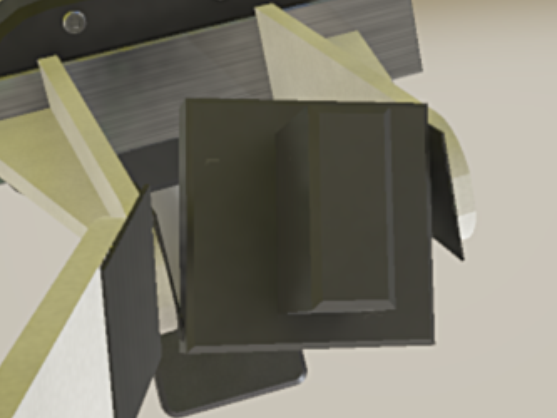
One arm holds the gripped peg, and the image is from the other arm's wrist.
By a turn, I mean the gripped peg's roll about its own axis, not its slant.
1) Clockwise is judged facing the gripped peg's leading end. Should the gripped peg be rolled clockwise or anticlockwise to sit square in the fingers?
Anticlockwise
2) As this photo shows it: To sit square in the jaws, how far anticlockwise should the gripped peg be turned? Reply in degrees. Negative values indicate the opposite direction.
16
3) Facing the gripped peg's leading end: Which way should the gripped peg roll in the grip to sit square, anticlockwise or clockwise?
Anticlockwise
